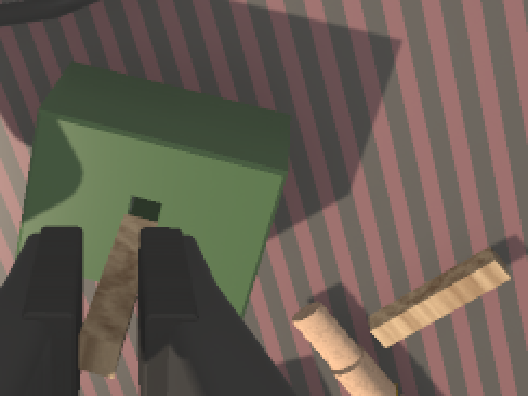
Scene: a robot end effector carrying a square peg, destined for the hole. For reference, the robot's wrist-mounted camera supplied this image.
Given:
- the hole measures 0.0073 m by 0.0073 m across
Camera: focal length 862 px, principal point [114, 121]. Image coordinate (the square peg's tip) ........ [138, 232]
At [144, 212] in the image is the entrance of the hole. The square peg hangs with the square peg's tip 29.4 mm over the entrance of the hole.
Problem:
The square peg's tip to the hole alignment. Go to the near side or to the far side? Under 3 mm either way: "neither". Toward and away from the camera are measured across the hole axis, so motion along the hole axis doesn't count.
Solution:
far side
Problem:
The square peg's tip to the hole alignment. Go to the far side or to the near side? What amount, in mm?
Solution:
13.4 mm to the far side
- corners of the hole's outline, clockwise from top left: [132, 196], [161, 204], [155, 229], [126, 221]
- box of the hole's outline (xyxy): [126, 196, 161, 229]
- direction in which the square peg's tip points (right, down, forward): [0.20, -0.41, 0.89]
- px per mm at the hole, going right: 4.1
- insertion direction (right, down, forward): [0.20, -0.41, 0.89]
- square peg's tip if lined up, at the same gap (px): [121, 282]
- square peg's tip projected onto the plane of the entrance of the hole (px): [159, 167]
